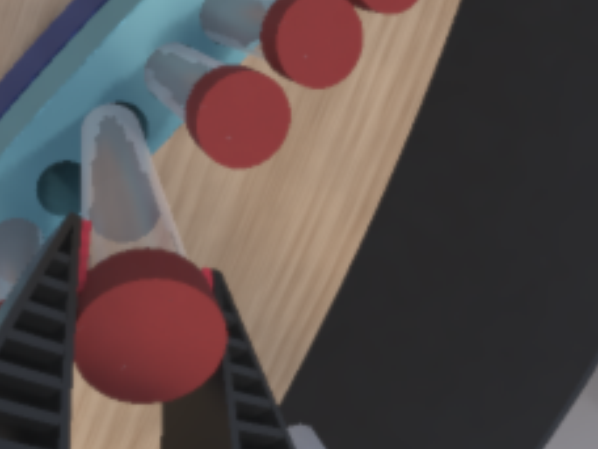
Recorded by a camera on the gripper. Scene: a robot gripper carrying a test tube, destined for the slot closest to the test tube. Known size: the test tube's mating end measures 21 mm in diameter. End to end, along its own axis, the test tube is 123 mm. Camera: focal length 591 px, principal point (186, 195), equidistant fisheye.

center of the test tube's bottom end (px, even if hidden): (110, 132)
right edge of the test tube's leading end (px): (137, 131)
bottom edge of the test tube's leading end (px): (111, 158)
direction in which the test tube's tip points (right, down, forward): [-0.17, -0.37, 0.91]
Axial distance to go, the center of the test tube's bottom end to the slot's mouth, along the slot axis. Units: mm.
Unclear at this size: about 0 to 18 mm. A closer look would help.
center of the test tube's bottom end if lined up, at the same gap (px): (120, 132)
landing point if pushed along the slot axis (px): (109, 130)
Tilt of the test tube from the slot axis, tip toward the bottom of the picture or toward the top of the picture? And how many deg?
0°
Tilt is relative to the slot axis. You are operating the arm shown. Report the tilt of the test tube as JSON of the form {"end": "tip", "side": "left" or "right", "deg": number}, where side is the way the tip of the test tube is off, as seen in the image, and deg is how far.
{"end": "tip", "side": "right", "deg": 6}
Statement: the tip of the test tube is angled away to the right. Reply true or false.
true
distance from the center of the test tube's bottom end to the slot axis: 3.4 mm
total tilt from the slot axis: 6°
